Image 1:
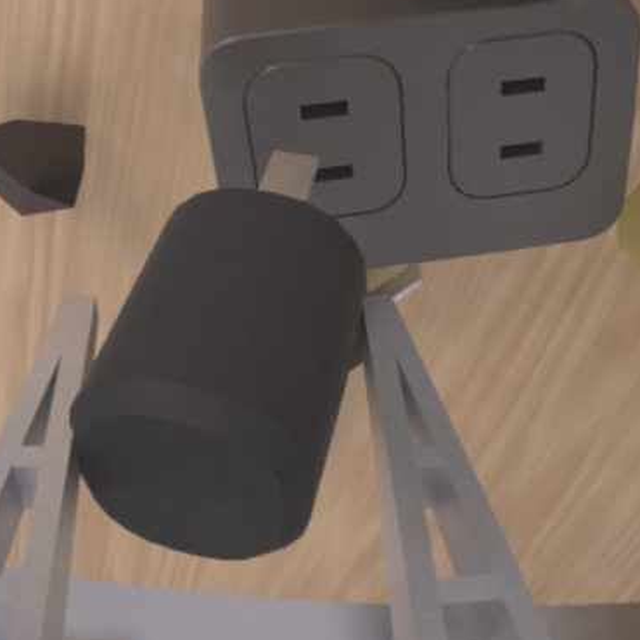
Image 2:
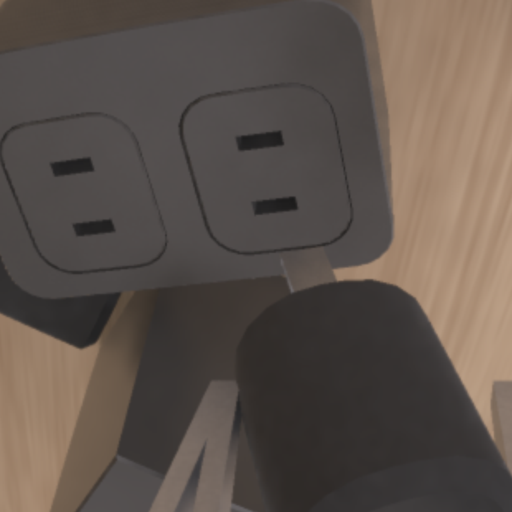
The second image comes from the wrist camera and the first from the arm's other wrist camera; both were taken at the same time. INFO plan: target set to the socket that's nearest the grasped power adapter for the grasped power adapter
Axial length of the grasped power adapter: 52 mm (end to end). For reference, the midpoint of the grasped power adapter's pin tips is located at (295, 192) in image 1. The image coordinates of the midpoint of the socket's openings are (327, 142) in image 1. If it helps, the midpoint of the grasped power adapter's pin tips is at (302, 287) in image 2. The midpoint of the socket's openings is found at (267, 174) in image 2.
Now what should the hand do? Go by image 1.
Swing the grasped power adapter's back end 15.7° right, pivoting on its leading end. Roll it 8.1° counterclockwise, as seen from its back end. Move the grasped power adapter 5.8 mm right and 7.2 mm farther from the camera. Then guide it straight in.
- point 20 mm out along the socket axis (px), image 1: (339, 218)
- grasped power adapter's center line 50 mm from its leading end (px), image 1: (188, 476)
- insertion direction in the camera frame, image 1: [0.00, -0.53, 0.85]
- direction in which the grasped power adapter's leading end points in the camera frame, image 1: [0.27, -0.53, 0.80]
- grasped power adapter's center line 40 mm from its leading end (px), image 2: (378, 486)
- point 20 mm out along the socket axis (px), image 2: (255, 246)
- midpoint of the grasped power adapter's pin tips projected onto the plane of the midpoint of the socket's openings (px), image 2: (310, 205)
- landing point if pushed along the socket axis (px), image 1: (287, 110)
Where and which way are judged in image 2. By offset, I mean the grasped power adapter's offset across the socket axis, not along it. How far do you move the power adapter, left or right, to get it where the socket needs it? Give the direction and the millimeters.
7.7 mm left
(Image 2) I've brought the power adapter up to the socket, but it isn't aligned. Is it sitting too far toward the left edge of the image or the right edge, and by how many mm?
The right edge, 7.7 mm
